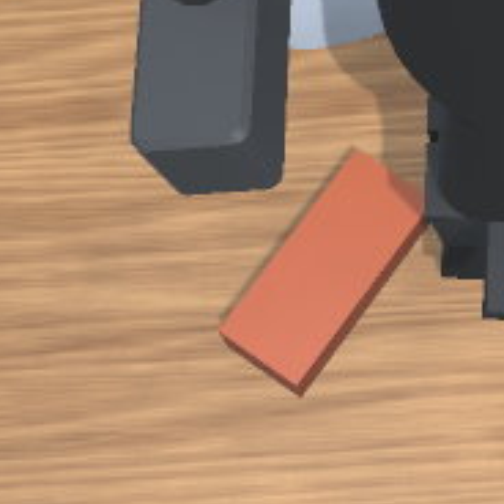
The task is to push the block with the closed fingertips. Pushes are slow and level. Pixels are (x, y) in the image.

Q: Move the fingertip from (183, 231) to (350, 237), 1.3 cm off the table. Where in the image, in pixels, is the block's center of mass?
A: (328, 274)

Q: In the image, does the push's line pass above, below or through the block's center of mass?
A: Above it

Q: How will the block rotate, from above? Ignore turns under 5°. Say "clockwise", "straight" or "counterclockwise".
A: clockwise
